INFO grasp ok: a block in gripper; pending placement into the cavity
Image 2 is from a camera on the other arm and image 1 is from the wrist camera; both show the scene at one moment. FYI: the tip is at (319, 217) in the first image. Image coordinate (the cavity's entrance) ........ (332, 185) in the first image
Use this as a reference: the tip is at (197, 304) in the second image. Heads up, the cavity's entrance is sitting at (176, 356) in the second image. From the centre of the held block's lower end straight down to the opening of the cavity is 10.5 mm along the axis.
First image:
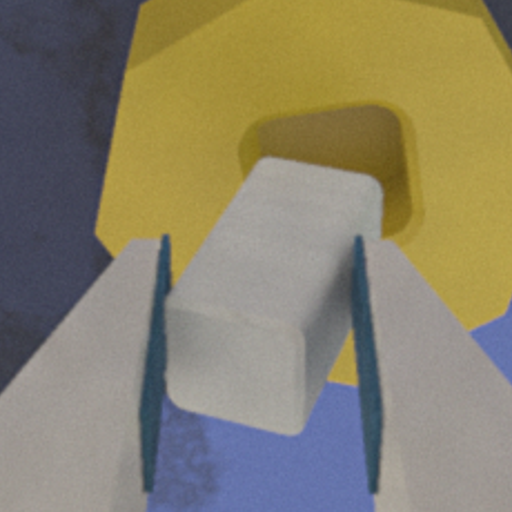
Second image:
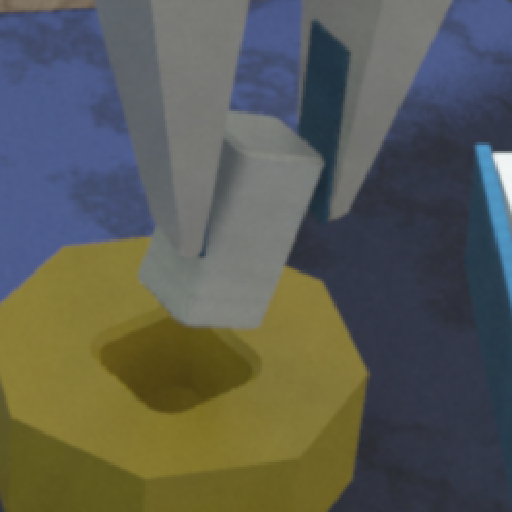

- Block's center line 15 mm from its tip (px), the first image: (276, 291)
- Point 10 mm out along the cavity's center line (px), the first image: (336, 225)
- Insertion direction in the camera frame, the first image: [0.00, -0.53, 0.85]
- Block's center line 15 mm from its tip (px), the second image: (230, 217)
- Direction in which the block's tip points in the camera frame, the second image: [-0.32, 0.88, 0.34]
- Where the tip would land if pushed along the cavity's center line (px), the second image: (192, 357)
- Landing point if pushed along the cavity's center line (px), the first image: (316, 175)
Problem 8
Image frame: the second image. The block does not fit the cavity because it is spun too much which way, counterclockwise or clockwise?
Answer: clockwise
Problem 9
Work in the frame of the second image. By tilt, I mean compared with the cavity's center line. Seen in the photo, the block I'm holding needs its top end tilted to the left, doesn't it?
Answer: Yes
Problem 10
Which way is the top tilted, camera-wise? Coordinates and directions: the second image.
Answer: Away from the camera.
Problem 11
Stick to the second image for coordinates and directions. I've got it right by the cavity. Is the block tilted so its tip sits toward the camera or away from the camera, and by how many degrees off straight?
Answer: Tip toward the camera, 15°
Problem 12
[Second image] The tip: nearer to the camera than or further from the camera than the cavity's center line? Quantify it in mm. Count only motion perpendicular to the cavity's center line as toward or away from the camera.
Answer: 0.1 mm nearer
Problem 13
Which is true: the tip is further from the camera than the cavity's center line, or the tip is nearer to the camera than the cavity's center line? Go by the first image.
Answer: Nearer
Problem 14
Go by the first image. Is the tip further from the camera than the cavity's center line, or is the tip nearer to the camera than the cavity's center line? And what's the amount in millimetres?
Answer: 1.6 mm nearer
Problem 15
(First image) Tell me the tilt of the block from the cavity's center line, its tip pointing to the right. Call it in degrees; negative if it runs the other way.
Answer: 21
